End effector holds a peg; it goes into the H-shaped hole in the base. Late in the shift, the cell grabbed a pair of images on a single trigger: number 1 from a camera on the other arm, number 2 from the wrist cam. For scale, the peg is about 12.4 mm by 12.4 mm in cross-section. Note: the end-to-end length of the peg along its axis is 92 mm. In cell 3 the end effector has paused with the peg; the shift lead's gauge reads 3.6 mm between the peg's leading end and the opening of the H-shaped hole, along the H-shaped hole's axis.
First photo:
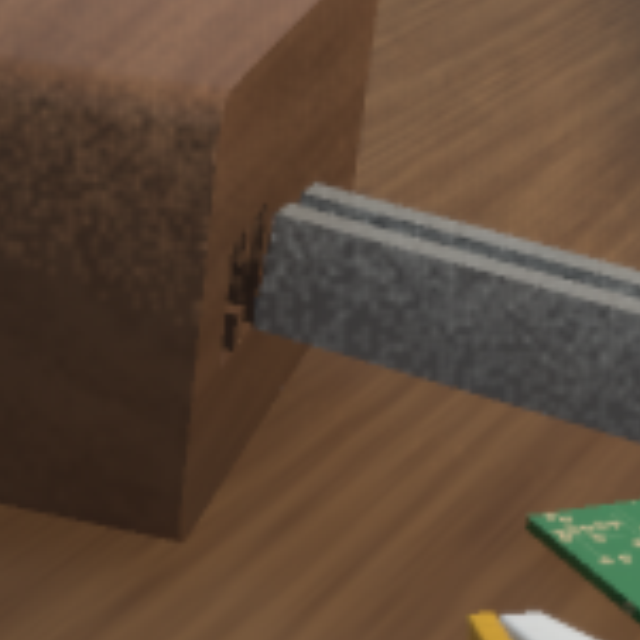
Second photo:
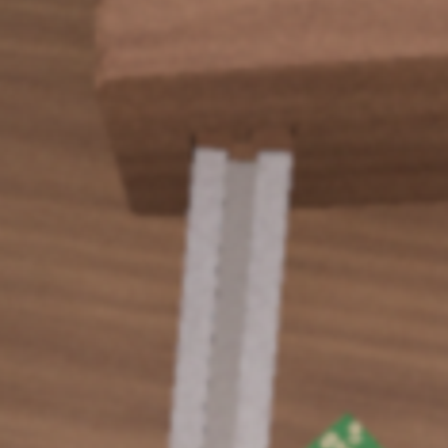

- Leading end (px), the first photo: [282, 254]
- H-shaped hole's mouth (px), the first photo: [243, 285]
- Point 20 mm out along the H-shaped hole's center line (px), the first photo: [434, 319]
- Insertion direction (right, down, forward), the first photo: [-0.93, -0.21, 0.29]
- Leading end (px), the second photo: [242, 165]
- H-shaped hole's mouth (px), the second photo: [242, 152]
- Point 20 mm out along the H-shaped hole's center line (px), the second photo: [244, 291]
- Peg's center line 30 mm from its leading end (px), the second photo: [224, 383]
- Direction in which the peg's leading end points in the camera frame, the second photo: [0.09, -1.00, 0.04]
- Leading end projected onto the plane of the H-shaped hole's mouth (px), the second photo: [242, 139]
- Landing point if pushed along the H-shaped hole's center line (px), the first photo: [247, 248]
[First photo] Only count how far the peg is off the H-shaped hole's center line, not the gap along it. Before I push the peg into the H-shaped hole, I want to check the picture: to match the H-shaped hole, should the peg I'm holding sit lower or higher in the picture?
lower
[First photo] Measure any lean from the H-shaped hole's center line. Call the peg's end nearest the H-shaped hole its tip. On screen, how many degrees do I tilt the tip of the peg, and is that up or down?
5.9°, down
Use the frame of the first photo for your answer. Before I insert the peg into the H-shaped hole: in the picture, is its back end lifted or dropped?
Dropped
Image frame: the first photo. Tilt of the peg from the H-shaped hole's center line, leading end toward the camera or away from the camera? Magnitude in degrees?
Away, 3.7°
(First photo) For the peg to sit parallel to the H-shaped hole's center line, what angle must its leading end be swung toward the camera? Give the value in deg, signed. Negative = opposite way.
3.7
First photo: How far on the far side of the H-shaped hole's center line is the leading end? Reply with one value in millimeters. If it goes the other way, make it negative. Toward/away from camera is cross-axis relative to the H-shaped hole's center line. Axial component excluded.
-1.5
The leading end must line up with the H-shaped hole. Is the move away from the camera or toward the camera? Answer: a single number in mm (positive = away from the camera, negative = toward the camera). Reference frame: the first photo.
1.5
